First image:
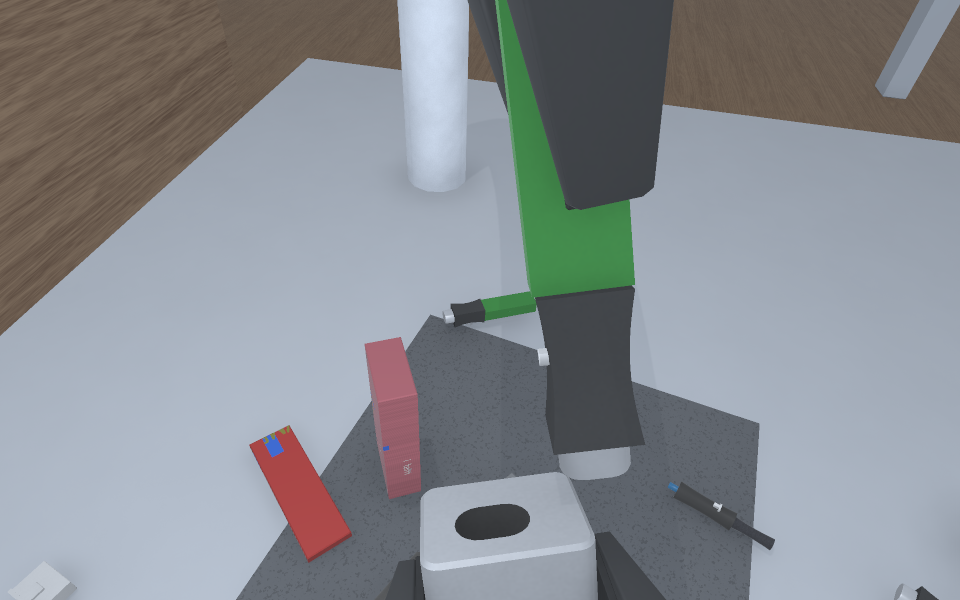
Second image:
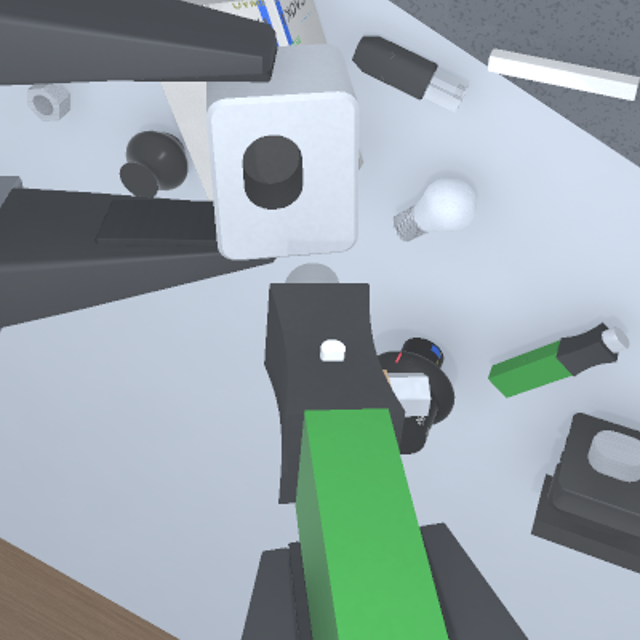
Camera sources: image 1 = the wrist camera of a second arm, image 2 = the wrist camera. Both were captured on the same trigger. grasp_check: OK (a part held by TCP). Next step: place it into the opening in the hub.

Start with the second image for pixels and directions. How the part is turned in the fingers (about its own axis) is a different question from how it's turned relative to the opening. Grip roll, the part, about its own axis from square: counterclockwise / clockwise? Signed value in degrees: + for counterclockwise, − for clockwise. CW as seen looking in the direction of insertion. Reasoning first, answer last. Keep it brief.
Across its leading end, its midline runs from [284, 294] to [335, 294]
Square in the fingers, that would run from [284, 298] to [335, 291]
So it's rolled about 9° clockwise
=> -9
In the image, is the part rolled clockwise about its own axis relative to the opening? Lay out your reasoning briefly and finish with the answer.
Across its leading end, its midline runs from [284, 294] to [335, 294]
Matched to the opening, that would run from [284, 297] to [335, 292]
So it's rolled about 6° clockwise
=> Yes
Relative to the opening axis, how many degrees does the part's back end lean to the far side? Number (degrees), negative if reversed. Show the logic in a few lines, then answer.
If it were straight, the part would be seen about 39° from end-on
It's seen about 37° from end-on
Its back end leans 39 - 37 = 2° to the near side, so its leading end points to the far side
=> -2
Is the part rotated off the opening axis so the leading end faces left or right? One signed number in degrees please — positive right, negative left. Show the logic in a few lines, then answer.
Leading end at [310, 294]
50 mm back along its center line: [370, 618]
If it were straight, that would be at [361, 632]
The difference has a component of 10.0 px right
At about 10.76 px/mm, that's 10.0 / 10.76 = 0.9 mm
Its back end leans asin(0.9 / 50) = 1° that way, so its leading end points left
=> -1
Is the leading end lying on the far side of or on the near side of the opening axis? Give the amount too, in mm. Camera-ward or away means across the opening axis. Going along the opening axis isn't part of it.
Far side, 17.8 mm
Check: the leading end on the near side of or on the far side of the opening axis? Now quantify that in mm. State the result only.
Far side, 17.8 mm
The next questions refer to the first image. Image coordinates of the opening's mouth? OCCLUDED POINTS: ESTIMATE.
[492, 521]
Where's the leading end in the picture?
[595, 466]
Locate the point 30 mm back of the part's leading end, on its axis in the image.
[578, 286]
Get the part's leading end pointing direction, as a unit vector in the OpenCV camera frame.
[0.13, 0.96, 0.26]
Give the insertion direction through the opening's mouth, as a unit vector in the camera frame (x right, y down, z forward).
[0.09, 0.96, 0.27]
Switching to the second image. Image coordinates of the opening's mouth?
[273, 173]
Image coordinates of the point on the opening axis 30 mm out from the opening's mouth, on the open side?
[290, 320]
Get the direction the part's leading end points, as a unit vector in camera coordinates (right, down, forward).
[-0.12, -0.47, 0.87]
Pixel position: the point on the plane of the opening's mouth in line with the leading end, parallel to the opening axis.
[307, 275]
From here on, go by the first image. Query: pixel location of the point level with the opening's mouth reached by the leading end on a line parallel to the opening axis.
[596, 490]
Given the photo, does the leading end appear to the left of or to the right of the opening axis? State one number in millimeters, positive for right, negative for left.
16.6
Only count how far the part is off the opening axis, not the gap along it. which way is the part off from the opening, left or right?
right
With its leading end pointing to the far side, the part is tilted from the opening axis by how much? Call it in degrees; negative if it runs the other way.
-1
